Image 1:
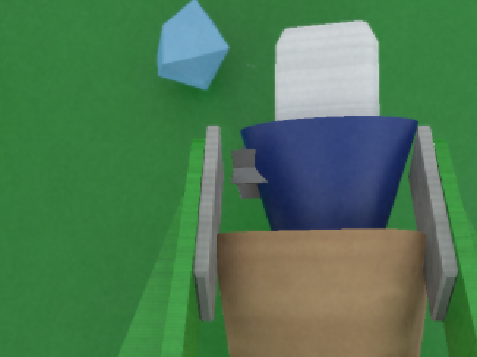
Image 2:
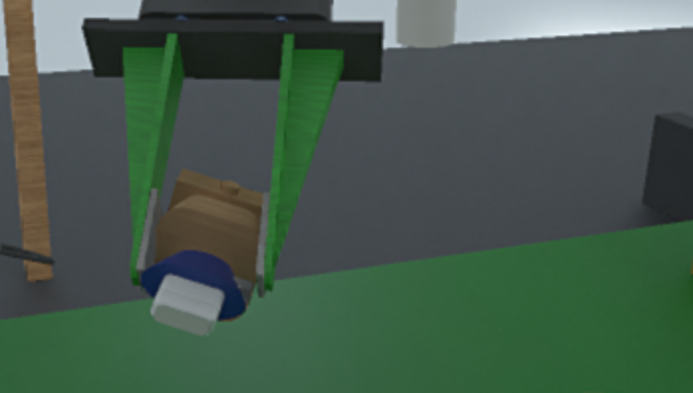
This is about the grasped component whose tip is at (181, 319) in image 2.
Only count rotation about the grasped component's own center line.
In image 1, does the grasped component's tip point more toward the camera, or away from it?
Away
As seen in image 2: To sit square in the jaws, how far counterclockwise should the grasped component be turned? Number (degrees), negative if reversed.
17
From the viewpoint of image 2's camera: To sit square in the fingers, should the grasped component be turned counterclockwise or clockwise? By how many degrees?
17° counterclockwise
